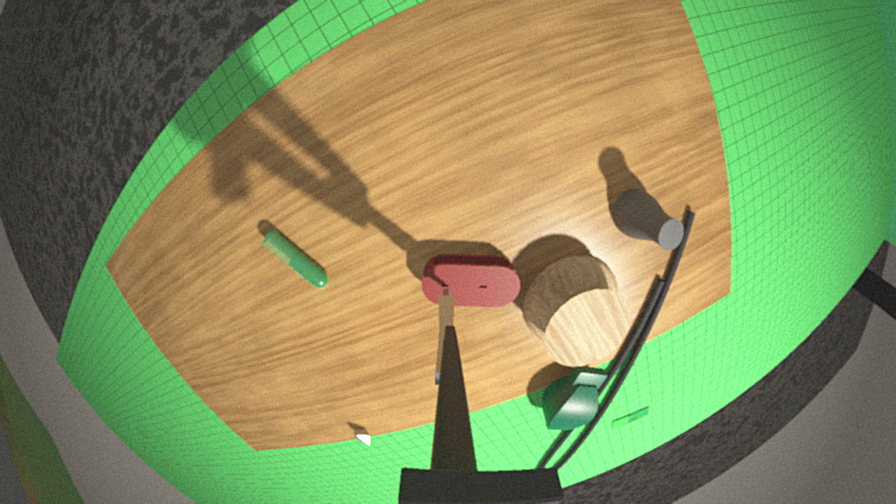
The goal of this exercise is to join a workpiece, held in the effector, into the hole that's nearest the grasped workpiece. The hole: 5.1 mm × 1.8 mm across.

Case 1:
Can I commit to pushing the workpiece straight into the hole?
Not yet. Move the workpiece 1.1 mm left and 0.7 mm toward the camera. Then push it straight in.
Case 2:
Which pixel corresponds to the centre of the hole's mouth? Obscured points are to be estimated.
(444, 285)
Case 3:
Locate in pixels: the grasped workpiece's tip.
(446, 289)
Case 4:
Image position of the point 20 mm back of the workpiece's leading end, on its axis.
(446, 307)
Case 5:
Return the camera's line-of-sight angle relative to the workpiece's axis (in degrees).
30
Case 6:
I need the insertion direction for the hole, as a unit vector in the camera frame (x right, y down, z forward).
[0.00, -0.39, 0.92]
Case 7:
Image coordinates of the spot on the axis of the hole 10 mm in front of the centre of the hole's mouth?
(444, 293)
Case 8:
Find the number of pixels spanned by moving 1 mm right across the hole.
1.6
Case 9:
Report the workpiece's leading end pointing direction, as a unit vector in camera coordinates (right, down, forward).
[0.00, -0.39, 0.92]
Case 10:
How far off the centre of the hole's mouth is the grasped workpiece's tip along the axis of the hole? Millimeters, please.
3.5 mm
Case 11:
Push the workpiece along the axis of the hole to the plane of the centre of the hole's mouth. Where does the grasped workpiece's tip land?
(446, 286)
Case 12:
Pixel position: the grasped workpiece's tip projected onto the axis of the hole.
(444, 288)
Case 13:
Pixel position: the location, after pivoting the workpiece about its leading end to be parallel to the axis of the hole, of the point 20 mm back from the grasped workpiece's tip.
(446, 307)
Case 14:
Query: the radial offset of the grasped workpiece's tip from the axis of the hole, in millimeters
1.3
